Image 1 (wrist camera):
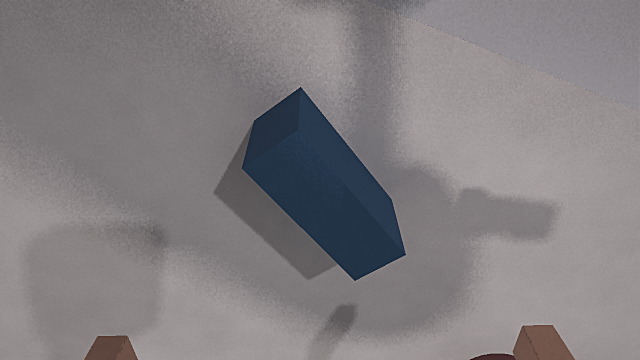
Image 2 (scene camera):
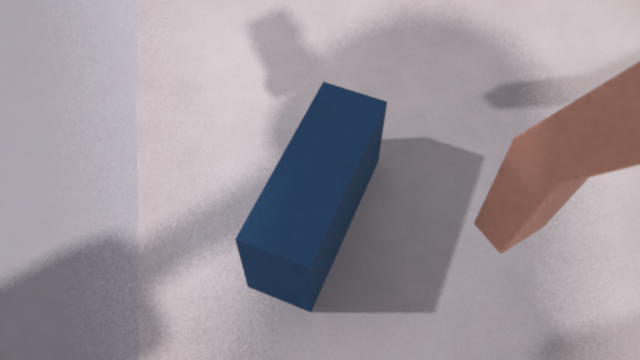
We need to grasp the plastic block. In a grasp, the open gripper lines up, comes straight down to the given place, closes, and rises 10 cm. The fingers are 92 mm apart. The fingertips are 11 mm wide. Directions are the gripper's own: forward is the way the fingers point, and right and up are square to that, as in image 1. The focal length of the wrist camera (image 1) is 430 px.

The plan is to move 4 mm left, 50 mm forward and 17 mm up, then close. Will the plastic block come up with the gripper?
Yes
